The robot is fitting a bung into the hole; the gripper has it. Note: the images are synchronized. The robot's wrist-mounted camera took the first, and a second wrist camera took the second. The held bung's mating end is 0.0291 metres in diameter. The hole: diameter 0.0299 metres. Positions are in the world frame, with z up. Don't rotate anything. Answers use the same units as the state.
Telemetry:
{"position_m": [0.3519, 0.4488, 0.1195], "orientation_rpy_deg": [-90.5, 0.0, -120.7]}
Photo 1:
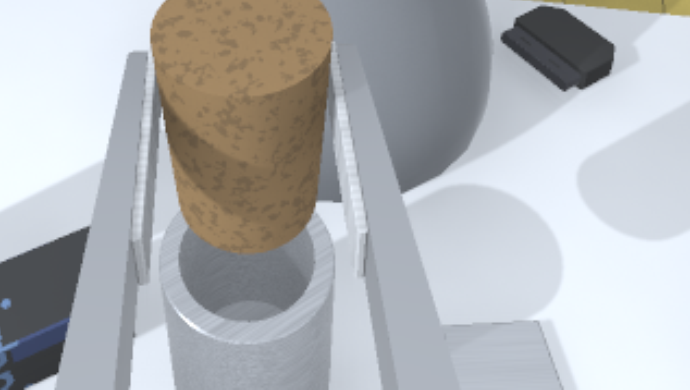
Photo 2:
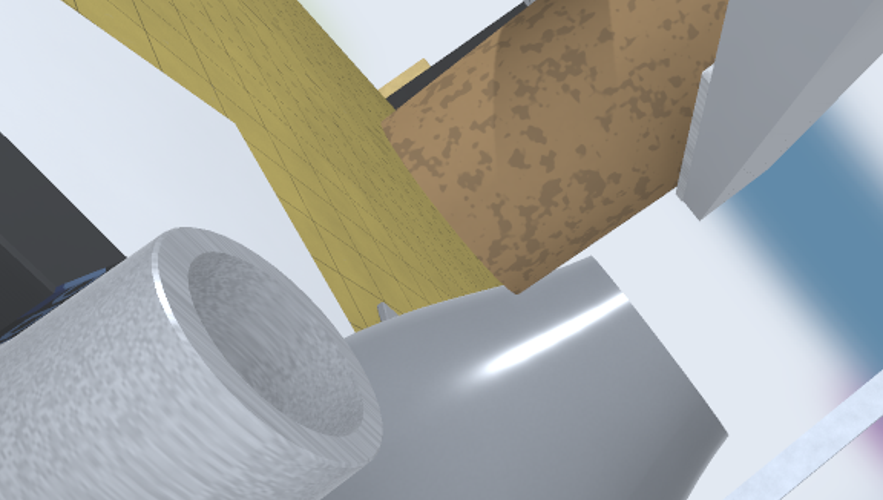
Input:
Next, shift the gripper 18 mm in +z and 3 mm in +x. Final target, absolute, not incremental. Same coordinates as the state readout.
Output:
[0.3549, 0.4488, 0.1375]
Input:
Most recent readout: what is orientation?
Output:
[-90.5, 0.0, -120.7]
